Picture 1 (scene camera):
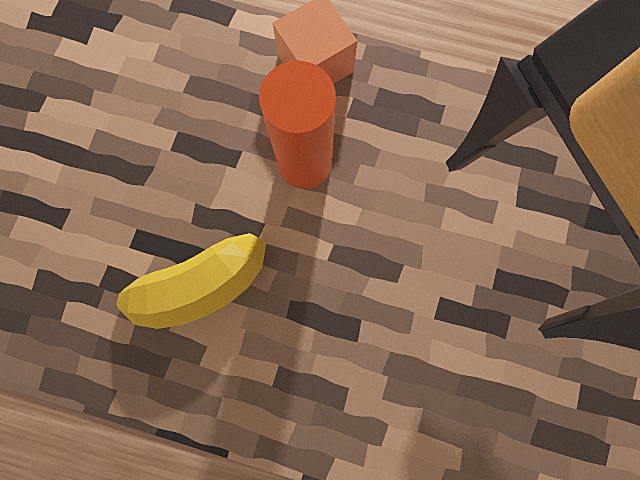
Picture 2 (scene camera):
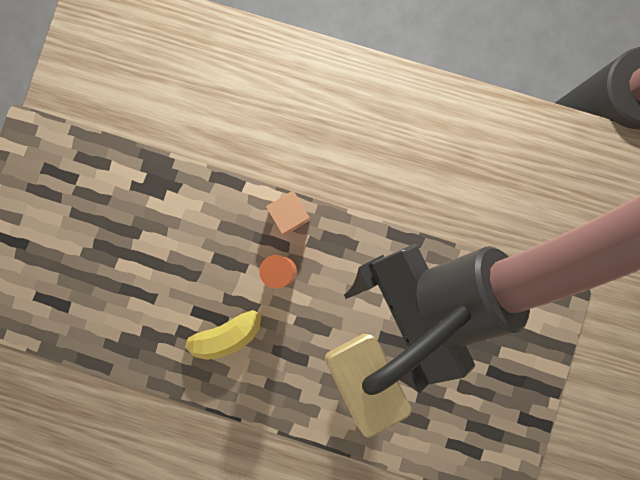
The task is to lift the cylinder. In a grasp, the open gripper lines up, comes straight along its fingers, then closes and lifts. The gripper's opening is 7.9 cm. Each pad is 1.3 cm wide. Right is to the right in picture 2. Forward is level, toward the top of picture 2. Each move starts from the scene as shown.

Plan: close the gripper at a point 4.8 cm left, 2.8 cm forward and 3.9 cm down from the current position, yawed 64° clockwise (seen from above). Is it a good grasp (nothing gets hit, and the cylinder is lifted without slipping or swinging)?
No

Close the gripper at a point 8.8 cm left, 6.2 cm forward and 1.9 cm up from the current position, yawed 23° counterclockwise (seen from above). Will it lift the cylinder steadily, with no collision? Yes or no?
Yes

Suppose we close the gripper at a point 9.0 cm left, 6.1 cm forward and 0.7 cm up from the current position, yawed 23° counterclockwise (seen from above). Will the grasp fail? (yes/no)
no
